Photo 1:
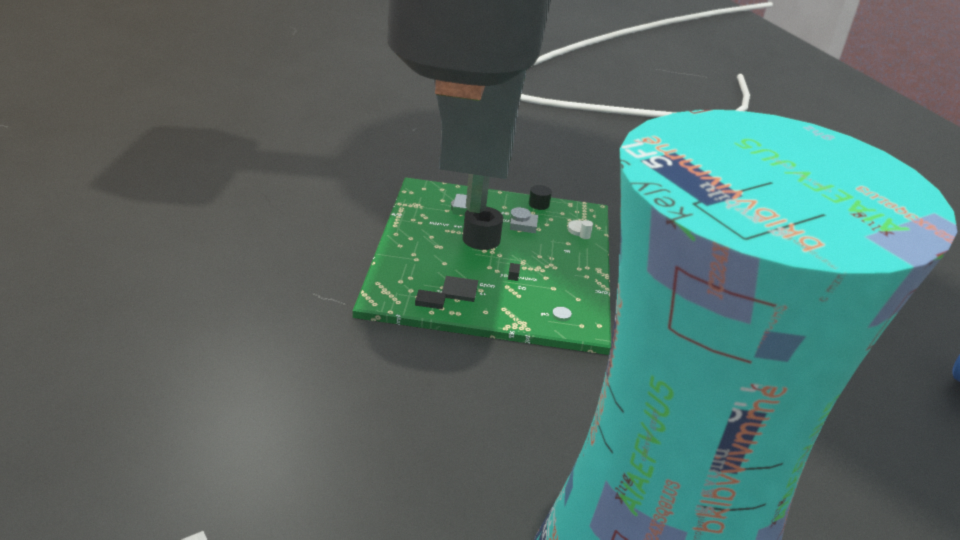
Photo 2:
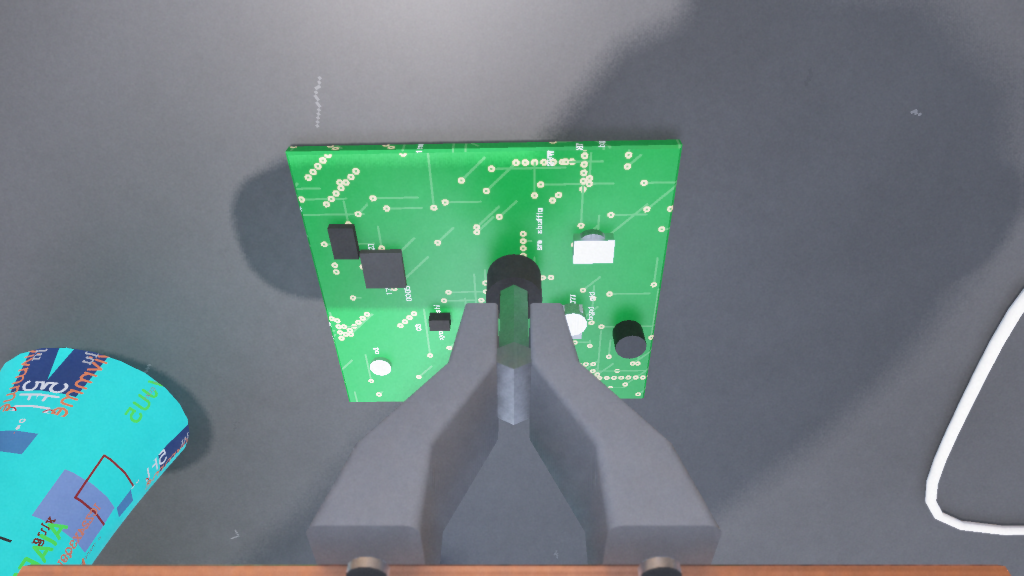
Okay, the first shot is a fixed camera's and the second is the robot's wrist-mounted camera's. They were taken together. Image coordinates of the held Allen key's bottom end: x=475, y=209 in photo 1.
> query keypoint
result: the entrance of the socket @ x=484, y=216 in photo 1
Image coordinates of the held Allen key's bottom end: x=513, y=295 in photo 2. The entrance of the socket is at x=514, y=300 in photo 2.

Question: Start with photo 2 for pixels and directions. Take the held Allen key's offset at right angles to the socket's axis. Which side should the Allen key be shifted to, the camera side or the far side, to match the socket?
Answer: The far side, 3 mm.
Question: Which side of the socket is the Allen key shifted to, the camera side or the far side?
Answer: The camera side, 3 mm.
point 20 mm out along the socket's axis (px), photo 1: x=490, y=161
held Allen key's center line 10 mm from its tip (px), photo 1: x=478, y=182
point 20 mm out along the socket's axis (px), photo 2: x=514, y=362
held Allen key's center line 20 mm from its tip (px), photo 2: x=513, y=359
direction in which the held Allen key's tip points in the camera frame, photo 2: [0.00, -0.60, 0.80]
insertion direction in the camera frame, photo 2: [0.00, -0.60, 0.80]
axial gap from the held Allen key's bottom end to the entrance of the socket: 2 mm
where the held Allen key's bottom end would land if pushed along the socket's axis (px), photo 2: x=513, y=289
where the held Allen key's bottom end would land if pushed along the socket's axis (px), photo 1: x=475, y=214
